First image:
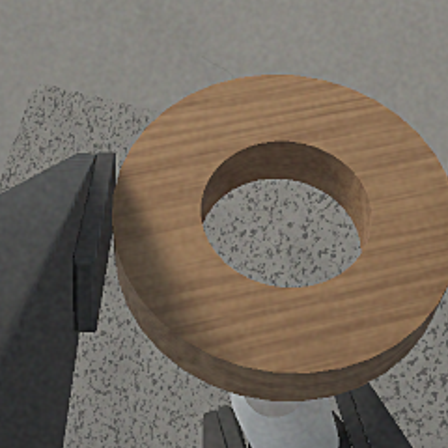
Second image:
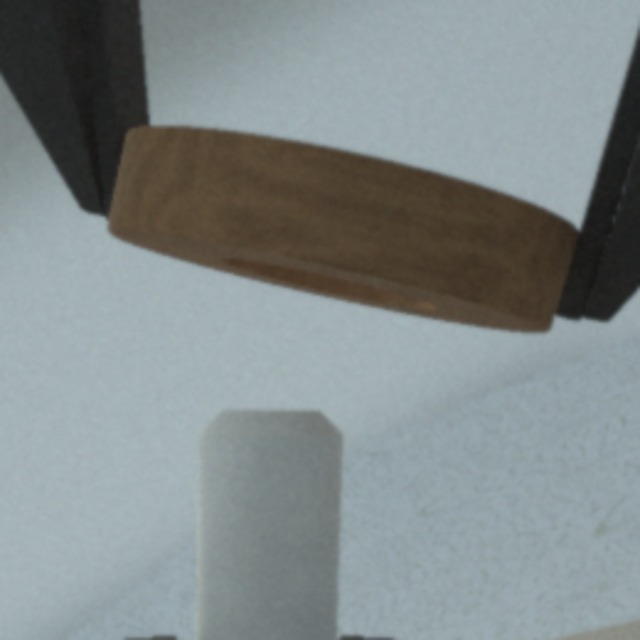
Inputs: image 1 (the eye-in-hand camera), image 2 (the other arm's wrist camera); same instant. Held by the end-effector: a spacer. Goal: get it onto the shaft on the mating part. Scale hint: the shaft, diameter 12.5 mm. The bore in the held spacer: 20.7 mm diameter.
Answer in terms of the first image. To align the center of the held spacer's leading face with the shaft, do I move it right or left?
left

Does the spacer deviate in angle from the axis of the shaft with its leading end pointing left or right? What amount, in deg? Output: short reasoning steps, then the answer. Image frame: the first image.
Leading end at (280, 246)
10 mm back along its center line: (287, 205)
If it were straight, that would be at (269, 207)
The difference has a component of 18.2 px right
At about 8.37 px/mm, that's 18.2 / 8.37 = 2.2 mm
Its back end leans asin(2.2 / 10) = 13° that way, so its leading end points left
Answer: left, 13°

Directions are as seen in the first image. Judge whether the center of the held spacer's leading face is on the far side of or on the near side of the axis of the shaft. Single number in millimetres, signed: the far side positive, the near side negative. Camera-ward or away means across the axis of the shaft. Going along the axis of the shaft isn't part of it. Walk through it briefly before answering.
The first image: leading end at (280, 246), shaft at (275, 386)
The second image: leading end at (325, 283), shaft at (270, 410)
Let g be the gap along the axis, d the offset away from the first image's camera, and s the offset to the right in the first image
s ≈ 6.1 mm
In the first image it looks 16.1 mm out along the axis: 0.38 g + 0.92 d - 0.05 s = 16.1
In the second image it looks 11.5 mm out along the axis: 1.0 g + 0.01 d = 11.5
Solving: g = 11.4 mm, d = 13.1 mm
Answer: 13.1

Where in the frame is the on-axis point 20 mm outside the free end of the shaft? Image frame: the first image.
(251, 323)

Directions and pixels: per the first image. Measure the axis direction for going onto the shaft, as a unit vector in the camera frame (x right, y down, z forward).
[0.18, 0.50, 0.85]

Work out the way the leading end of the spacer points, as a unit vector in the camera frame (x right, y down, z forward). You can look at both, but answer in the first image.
[-0.04, 0.53, 0.85]

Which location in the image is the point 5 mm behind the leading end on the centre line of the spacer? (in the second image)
(339, 228)

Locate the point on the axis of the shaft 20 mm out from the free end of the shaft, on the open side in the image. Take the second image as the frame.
(276, 164)

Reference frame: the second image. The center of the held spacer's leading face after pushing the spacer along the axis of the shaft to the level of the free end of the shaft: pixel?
(322, 409)

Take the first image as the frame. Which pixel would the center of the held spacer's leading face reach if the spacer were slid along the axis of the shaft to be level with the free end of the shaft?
(291, 286)

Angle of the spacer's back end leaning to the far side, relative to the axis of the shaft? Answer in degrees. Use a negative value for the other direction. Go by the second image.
-1

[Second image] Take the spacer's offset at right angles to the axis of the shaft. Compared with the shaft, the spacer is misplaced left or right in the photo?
Right

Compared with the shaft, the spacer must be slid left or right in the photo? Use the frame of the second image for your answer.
Left

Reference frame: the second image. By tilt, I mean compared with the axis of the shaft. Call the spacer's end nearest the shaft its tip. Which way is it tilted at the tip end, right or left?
left

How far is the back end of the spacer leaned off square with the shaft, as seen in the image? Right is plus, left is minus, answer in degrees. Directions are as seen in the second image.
13°
